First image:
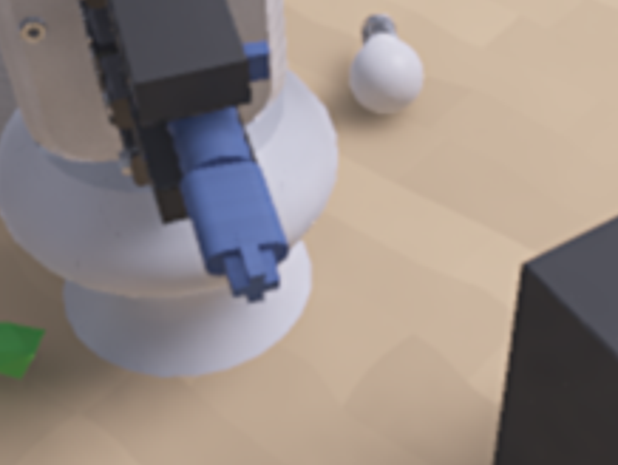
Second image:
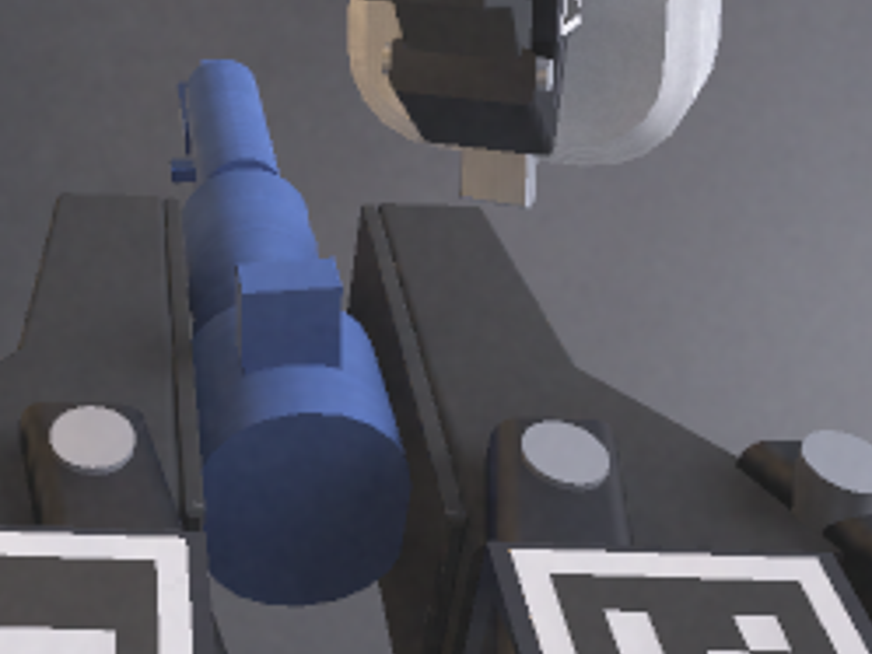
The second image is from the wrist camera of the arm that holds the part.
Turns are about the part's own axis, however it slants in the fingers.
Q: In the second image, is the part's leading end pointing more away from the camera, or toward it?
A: Away
